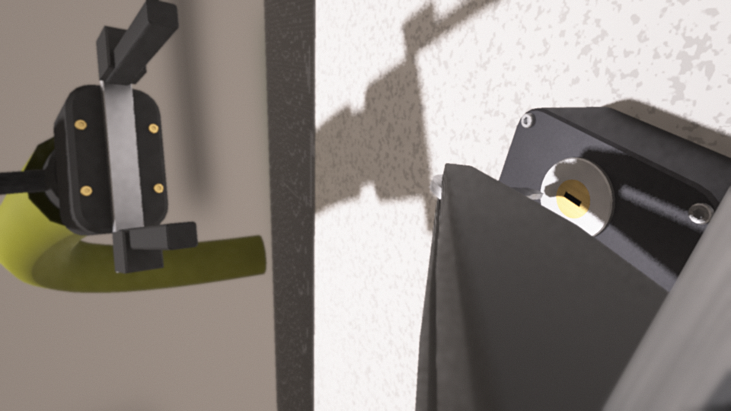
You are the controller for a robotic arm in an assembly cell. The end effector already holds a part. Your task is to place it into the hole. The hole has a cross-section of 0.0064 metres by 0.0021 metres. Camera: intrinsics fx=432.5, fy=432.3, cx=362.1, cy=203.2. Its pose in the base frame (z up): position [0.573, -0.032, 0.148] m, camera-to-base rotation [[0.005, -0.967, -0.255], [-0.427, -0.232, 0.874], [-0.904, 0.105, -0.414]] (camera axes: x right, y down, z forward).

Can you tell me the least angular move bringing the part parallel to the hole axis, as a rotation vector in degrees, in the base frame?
[-4, -7, 0]
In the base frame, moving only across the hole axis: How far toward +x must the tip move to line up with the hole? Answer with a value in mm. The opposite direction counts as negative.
1
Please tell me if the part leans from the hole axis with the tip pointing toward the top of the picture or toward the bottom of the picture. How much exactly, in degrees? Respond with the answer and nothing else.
6° down
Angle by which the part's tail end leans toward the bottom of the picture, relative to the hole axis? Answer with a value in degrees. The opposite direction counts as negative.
-6
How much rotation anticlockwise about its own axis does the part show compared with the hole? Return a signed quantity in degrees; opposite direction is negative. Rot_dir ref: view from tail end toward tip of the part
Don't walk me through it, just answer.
3
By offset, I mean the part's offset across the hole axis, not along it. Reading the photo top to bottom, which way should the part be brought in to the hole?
Toward the bottom
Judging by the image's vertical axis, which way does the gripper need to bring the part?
Down
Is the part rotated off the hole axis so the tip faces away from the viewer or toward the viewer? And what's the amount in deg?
6° away
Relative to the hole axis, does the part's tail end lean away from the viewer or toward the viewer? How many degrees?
6° toward
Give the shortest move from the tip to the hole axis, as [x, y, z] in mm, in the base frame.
[0.6, -10.0, 0.0]
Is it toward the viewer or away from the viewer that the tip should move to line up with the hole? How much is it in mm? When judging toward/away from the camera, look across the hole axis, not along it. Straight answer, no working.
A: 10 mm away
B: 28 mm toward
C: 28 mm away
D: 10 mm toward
D
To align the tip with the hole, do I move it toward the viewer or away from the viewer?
toward
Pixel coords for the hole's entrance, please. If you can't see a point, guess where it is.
[572, 199]
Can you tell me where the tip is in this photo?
[540, 194]
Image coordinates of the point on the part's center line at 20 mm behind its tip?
[497, 193]
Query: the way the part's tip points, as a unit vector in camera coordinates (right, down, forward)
[0.86, 0.00, 0.51]
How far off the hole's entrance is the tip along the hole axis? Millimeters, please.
3 mm
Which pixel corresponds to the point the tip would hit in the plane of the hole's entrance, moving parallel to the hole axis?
[546, 194]
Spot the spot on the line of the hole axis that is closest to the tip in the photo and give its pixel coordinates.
[566, 200]
